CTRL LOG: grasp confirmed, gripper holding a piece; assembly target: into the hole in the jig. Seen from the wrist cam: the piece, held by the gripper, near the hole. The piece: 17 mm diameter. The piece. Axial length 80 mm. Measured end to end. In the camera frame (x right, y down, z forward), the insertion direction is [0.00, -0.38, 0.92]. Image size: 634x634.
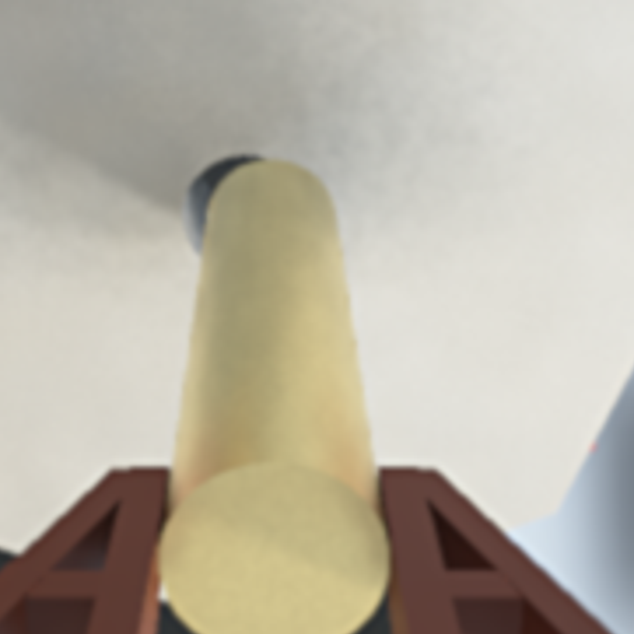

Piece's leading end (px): [271, 222]
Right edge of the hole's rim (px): [308, 219]
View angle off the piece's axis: 18.2 degrees
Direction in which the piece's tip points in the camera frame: [0.00, -0.40, 0.92]
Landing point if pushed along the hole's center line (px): [272, 199]
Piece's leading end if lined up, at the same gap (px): [243, 241]
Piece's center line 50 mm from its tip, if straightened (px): [271, 378]
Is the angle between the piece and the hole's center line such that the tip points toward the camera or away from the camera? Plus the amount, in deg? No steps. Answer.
Toward, 1.1 degrees
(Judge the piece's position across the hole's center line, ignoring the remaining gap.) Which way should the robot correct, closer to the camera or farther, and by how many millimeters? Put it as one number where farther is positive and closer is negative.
+2.7 mm
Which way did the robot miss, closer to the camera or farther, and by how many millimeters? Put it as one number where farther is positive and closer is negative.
-2.7 mm
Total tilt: 1.1 degrees
